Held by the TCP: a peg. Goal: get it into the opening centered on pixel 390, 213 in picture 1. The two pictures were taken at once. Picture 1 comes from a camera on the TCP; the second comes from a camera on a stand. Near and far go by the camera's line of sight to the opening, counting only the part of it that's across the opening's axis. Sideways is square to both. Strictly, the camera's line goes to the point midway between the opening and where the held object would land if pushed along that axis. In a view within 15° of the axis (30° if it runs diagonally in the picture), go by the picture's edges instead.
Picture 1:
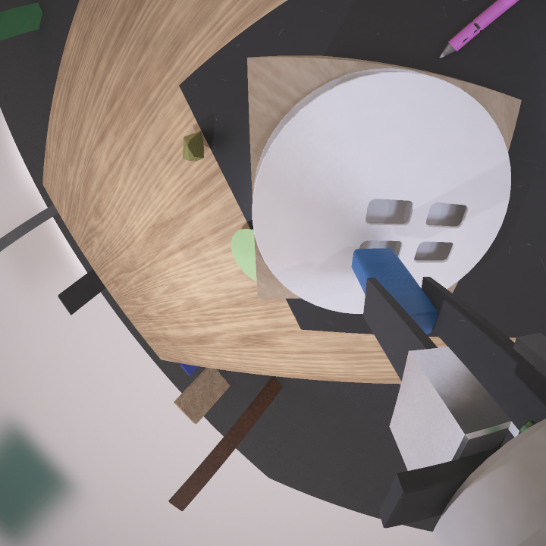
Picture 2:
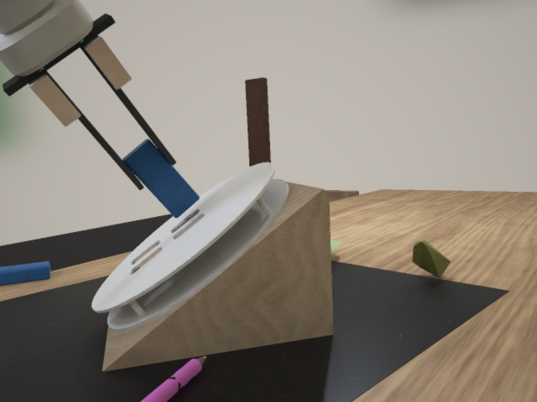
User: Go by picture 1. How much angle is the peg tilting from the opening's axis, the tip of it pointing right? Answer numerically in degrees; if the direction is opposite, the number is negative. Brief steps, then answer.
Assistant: Tip at (372, 258)
30 mm back along its center line: (387, 282)
If it were straight, that would be at (383, 288)
The difference has a component of 5.6 px right
At about 1.58 px/mm, that's 5.6 / 1.58 = 3.5 mm
Its rear end leans asin(3.5 / 30) = 7° that way, so its tip points left
Final answer: -7
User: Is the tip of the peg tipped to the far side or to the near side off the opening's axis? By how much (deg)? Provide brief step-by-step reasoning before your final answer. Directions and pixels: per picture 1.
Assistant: Tip at (372, 258)
30 mm back along its center line: (387, 282)
If it were straight, that would be at (383, 288)
The difference has a component of 2.9 px to the near side
At about 1.08 px/mm, that's 2.9 / 1.08 = 2.7 mm
Its rear end leans asin(2.7 / 30) = 5° that way, so its tip points to the far side
Final answer: far side, 5°
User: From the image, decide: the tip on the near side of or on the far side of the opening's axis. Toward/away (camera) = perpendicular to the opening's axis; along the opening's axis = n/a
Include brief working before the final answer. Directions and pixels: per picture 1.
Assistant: Picture 1: tip at (372, 258), opening at (390, 213)
Picture 2: tip at (186, 206), opening at (188, 226)
Let g be the gap along the axis, d the offset away from picture 1's camera, and s the offset to the right in picture 1
s ≈ -25.2 mm
In picture 1 it looks 20.2 mm out along the axis: 0.59 g + 0.8 d + 0.08 s = 20.2
In picture 2 it looks 15.2 mm out along the axis: 0.98 g + 0.16 d - 0.1 s = 15.2
Solving: g = 9.6 mm, d = 20.7 mm
Final answer: far side
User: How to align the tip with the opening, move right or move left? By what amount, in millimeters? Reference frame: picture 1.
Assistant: right, 25.2 mm
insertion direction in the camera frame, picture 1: [-0.02, -0.67, 0.75]
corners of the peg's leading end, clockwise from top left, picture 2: (174, 214), (196, 195), (199, 198), (177, 218)
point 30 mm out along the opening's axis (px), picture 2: (166, 199)
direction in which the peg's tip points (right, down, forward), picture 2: [0.58, 0.72, 0.39]
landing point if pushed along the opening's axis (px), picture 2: (193, 214)
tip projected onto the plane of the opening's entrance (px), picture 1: (368, 249)
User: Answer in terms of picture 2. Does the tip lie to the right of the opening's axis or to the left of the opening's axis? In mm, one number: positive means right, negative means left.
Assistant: 9.6
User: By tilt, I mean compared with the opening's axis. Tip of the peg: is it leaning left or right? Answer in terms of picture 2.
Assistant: Right.
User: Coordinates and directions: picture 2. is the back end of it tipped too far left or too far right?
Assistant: left
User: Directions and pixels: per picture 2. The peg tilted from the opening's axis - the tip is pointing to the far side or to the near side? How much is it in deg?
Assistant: far side, 8°
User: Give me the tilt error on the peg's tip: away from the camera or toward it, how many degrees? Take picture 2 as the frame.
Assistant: Away from the camera, 8°
